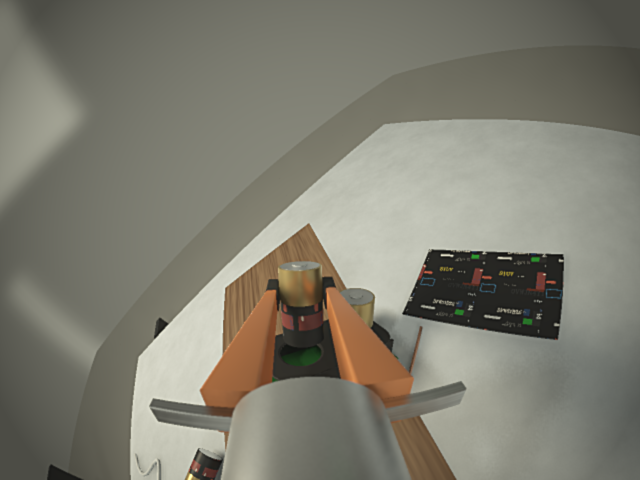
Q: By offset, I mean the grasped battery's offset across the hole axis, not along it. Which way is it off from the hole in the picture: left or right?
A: Right
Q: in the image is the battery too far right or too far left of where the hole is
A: too far right
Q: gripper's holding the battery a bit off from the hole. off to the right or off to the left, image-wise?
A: to the right
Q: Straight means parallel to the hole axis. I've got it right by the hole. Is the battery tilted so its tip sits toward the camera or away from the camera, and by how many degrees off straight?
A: Tip toward the camera, 9°
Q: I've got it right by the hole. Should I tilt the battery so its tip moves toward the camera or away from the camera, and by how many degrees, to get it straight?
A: Tip away from the camera, 9°
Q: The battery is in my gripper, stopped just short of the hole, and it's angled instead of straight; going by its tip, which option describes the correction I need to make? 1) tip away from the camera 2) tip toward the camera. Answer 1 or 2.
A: 1
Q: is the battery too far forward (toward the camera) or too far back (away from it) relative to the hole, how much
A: too far back, 2.6 mm
